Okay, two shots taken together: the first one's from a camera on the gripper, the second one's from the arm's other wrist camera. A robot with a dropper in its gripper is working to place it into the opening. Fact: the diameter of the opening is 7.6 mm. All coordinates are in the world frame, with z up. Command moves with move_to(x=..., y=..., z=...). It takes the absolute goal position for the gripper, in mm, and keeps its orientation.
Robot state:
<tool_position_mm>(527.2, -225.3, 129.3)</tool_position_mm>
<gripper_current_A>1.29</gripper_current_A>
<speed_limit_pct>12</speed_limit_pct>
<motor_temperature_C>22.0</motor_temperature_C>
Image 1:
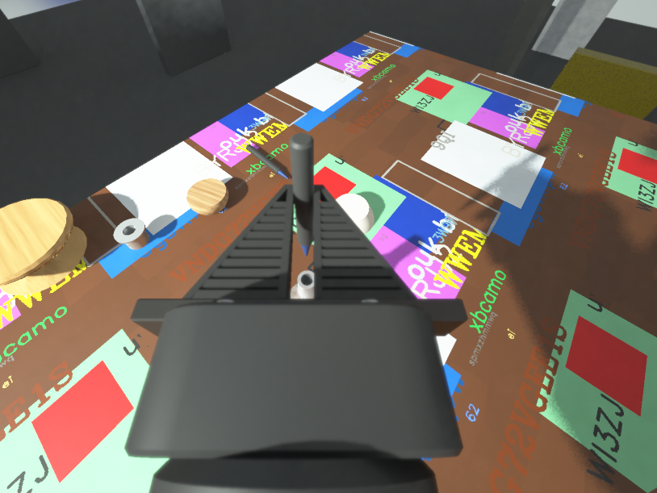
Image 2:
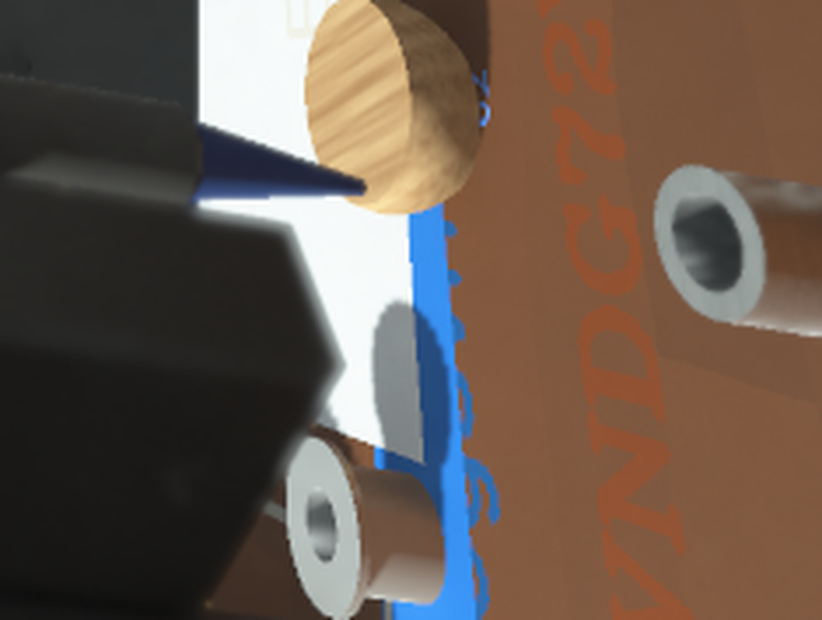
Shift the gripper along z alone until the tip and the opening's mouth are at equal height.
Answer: move_to(x=527.2, y=-225.3, z=96.7)
